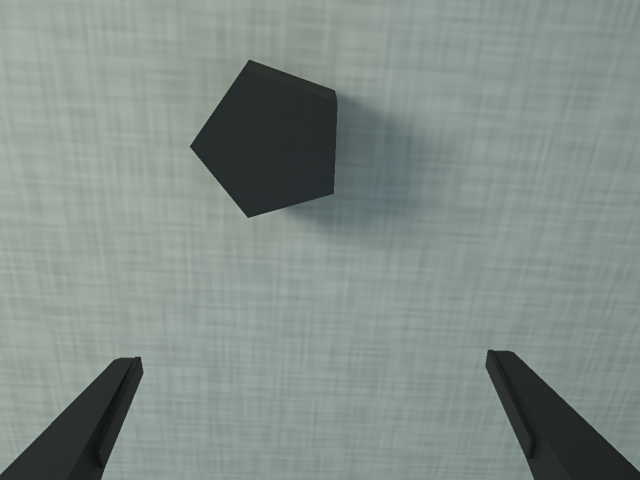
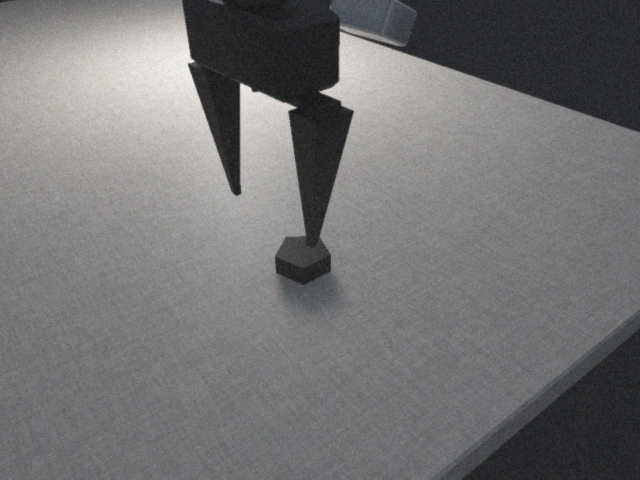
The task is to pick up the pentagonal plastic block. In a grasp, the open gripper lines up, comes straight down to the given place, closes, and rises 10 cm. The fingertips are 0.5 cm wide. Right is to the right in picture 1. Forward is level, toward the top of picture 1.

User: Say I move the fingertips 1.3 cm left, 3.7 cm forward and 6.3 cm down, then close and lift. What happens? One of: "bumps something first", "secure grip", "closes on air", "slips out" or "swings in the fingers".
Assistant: secure grip

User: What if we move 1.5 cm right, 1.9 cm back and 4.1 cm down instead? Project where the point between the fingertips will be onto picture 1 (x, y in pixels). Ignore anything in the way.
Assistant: [359, 325]

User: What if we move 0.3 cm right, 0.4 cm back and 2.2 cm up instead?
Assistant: [329, 441]
